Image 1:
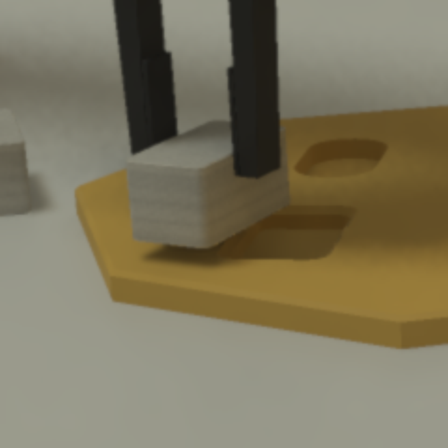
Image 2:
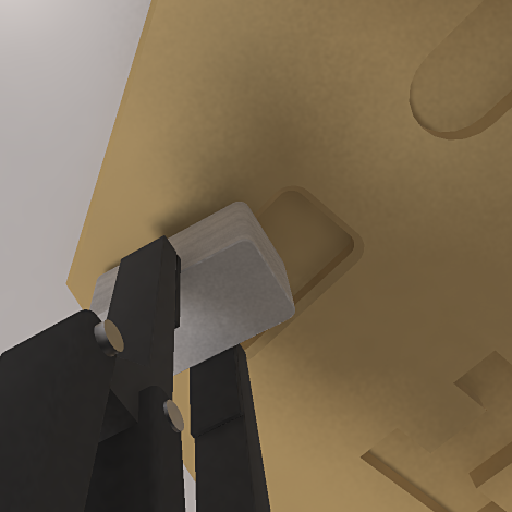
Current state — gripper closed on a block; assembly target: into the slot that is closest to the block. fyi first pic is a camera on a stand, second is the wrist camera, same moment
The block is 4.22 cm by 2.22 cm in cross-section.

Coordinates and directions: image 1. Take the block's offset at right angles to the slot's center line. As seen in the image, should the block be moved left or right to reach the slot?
Right

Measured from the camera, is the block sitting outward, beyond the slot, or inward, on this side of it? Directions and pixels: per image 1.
Inward
